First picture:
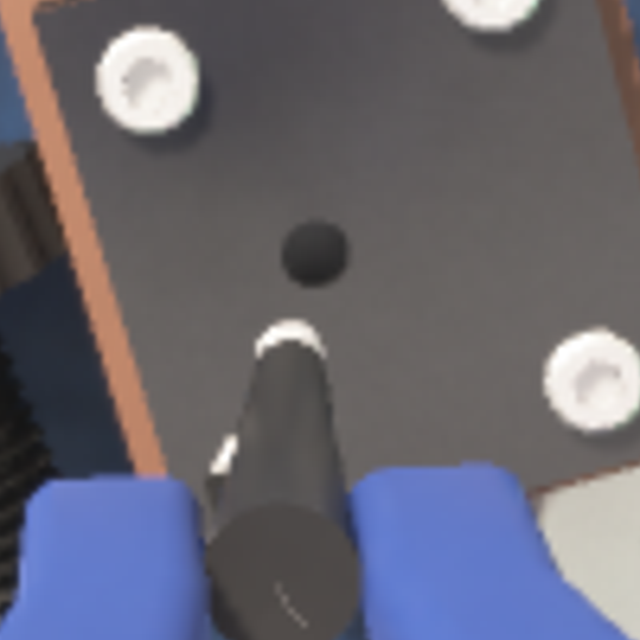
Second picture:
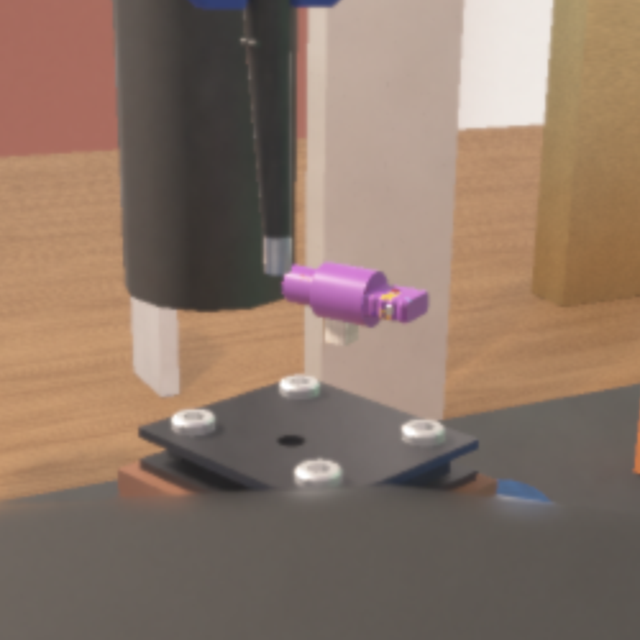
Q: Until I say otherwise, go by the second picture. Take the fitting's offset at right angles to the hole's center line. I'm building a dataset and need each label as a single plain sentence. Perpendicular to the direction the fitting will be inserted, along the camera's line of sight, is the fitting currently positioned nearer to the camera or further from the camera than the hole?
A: It is positioned nearer to the camera.

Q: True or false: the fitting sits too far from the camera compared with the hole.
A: False

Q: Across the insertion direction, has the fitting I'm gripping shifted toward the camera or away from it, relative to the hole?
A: It has shifted toward the camera.

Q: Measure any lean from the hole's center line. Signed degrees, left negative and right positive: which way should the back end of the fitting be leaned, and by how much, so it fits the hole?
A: +2.5°

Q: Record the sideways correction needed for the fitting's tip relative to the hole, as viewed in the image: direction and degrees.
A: Left, 2.5°

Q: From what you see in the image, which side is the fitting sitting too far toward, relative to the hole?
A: The left

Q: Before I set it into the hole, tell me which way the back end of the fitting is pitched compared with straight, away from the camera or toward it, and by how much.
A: Toward the camera by 1.6°

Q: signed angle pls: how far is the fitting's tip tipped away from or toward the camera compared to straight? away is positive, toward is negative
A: +1.6°
